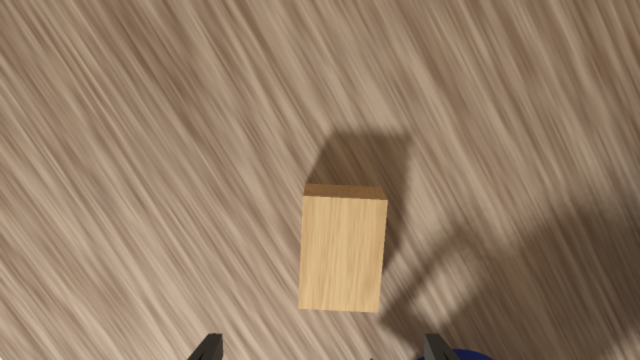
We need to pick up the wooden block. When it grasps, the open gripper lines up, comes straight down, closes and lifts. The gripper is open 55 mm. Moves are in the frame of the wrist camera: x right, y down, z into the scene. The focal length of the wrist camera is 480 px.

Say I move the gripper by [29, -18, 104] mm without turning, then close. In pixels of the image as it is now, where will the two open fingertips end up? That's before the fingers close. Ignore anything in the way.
[324, 234] and [437, 234]

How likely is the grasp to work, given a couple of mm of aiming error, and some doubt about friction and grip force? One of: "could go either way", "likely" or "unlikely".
unlikely
